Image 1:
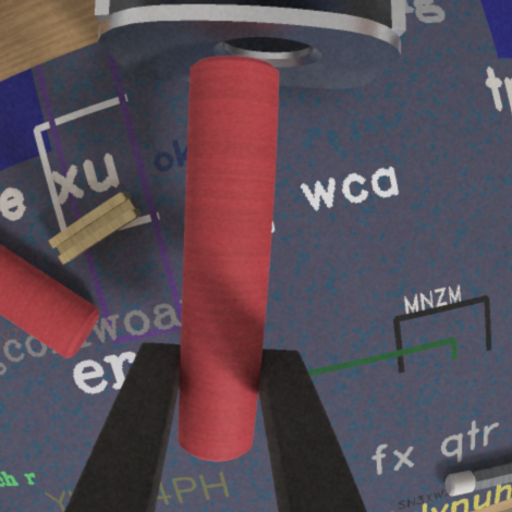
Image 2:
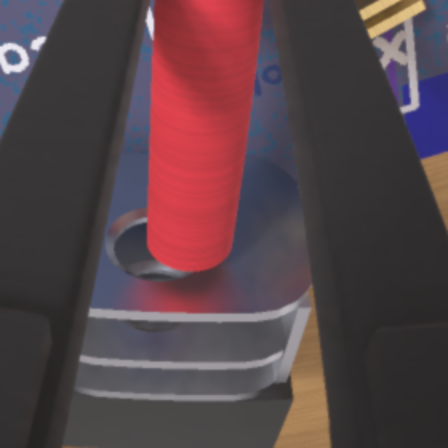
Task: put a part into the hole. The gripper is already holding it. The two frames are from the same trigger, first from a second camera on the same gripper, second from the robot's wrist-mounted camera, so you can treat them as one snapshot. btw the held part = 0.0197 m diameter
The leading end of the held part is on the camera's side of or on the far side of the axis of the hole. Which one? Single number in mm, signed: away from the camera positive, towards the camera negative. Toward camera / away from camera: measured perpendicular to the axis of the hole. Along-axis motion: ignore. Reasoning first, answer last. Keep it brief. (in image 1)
Image 1: leading end at (234, 65), hole at (267, 53)
Image 2: leading end at (189, 243), hole at (157, 242)
Let g be the gap along the axis, d the offset away from image 1's camera, and s the offset to the right in image 1
s ≈ -7.3 mm
In image 1 it looks 3.1 mm out along the axis: 0.96 g + 0.29 d + 0.01 s = 3.1
In image 2 it looks -0.1 mm out along the axis: 0.66 g + 0.75 d - 0.01 s = -0.1
Solving: g = 4.6 mm, d = -4.3 mm
So: -4.3
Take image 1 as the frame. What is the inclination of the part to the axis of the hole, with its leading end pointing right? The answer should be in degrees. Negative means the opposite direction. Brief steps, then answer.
Leading end at (234, 65)
50 mm back along its center line: (225, 283)
If it were straight, that would be at (225, 283)
The difference has a component of 0.0 px left
At about 4.34 px/mm, that's 0.0 / 4.34 = 0.0 mm
Its back end leans asin(0.0 / 50) = 0° that way
So: 0
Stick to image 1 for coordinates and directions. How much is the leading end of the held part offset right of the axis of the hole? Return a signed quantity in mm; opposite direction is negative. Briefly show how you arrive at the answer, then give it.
Leading end at (234, 65), hole at (267, 53)
Gap along the axis ≈ 4.6 mm
Pushed straight in, it lands at (235, 46)
Its miss has a component of 32.1 px left
Scale that way ≈ 4.42 px/mm
Offset = 32.1 / 4.42 = 7.3 mm
So: -7.3
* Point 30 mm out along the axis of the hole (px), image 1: (262, 177)
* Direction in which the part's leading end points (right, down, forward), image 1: [0.03, -0.95, -0.30]
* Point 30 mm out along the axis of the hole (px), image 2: (161, 151)
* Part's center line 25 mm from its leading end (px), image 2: (196, 166)
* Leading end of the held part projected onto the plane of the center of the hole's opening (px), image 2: (188, 255)
